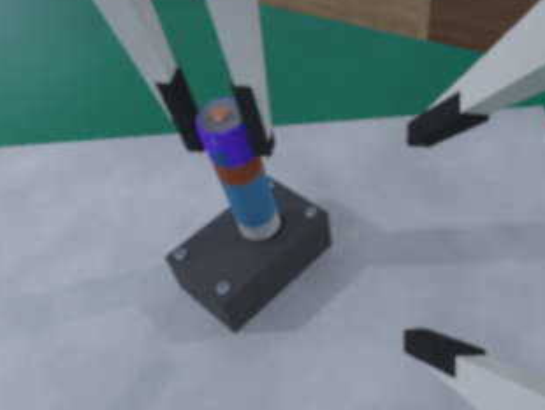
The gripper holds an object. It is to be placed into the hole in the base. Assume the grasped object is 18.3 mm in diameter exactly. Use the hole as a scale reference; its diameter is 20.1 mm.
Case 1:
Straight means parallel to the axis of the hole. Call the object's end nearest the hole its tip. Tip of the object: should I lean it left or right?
Left.
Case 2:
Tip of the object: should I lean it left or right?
Left.
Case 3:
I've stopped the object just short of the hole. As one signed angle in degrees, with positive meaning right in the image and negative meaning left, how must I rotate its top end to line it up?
3°
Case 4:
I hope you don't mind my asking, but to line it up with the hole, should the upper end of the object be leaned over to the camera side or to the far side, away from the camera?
Far side
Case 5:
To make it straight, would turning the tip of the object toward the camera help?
Yes
